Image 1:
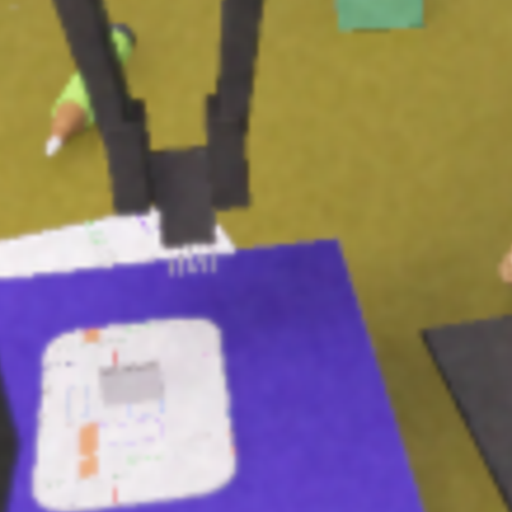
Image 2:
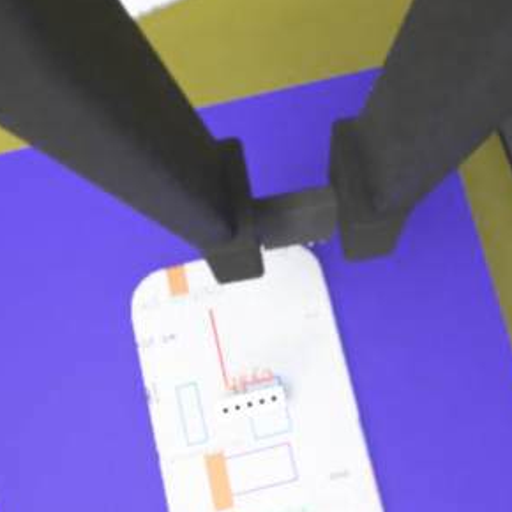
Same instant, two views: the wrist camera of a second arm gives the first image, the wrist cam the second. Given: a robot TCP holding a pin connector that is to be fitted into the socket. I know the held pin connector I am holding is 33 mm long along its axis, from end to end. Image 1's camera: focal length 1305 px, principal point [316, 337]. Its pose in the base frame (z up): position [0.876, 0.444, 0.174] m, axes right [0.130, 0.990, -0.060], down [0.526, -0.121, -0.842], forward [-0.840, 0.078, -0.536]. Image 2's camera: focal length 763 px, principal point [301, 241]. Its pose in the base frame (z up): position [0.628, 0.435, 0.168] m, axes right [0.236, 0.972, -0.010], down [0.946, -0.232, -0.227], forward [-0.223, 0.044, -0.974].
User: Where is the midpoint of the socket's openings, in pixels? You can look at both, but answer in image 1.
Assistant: [128, 368]

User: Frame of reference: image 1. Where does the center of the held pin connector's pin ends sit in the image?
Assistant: [193, 272]

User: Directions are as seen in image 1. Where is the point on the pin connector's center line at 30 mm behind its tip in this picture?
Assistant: [179, 160]

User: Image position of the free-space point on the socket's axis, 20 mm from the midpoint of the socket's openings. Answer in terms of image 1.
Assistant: [116, 293]

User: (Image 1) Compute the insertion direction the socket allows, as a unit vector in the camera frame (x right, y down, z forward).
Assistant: [0.06, 0.84, 0.54]

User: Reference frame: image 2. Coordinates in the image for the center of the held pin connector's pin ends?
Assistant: [297, 245]

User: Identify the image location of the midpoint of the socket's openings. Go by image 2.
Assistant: [249, 404]

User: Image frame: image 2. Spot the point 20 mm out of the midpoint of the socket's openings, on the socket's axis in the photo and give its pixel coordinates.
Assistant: [241, 402]

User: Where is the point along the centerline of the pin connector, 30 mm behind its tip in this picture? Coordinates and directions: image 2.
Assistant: [295, 205]

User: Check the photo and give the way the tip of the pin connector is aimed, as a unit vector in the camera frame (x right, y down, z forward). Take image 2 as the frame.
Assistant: [0.00, 0.23, 0.97]

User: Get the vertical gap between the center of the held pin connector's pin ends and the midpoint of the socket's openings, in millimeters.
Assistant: 7.3 mm

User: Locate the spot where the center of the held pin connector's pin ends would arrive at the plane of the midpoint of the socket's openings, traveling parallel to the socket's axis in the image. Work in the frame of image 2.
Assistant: [298, 253]

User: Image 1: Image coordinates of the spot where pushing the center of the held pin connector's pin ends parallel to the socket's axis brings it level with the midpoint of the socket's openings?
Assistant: [196, 297]

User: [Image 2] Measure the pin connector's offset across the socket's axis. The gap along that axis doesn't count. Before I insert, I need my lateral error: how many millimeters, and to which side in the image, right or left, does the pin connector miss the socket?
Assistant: 9.9 mm, right

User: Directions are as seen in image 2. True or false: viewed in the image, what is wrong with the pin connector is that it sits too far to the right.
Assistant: True

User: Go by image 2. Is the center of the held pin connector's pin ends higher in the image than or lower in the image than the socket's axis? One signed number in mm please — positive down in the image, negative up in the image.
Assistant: -31.6

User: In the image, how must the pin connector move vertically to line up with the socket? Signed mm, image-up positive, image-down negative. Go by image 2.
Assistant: -31.6 mm
